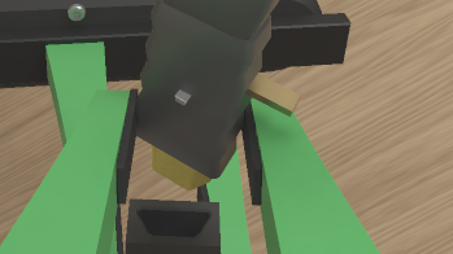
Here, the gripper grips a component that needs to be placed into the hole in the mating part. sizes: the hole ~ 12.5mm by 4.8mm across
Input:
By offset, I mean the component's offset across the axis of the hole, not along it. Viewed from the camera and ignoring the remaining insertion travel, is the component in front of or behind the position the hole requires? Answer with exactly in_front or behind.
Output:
behind
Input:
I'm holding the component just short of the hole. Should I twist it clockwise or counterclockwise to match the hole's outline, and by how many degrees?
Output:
Counterclockwise, 28 degrees.
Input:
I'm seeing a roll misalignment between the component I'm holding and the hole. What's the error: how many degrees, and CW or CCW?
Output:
28° CW
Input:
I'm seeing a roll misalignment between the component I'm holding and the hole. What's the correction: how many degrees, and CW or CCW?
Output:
28° CCW
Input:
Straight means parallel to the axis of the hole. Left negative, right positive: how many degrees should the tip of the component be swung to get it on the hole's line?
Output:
7°
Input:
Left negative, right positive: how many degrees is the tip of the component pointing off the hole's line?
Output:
-7°
